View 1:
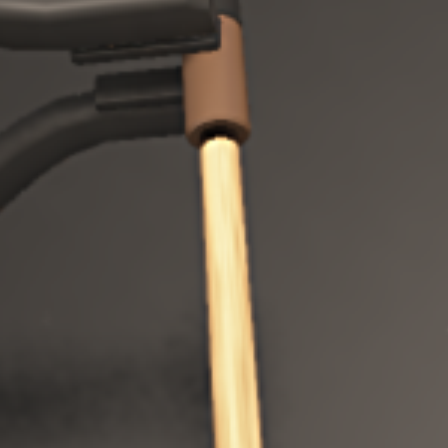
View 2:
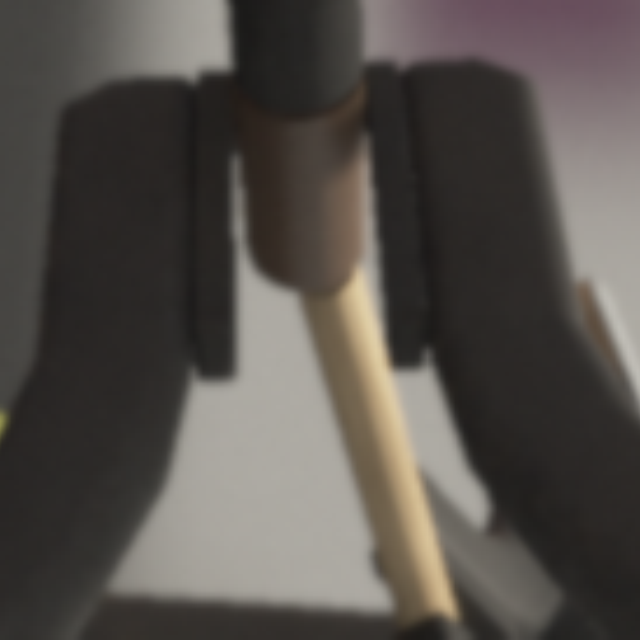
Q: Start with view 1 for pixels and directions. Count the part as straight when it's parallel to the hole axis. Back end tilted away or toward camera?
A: toward
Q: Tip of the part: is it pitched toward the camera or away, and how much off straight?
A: Away, 8.7°
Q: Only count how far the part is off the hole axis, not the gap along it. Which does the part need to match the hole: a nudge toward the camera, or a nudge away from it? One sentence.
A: It needs a nudge away from the camera.
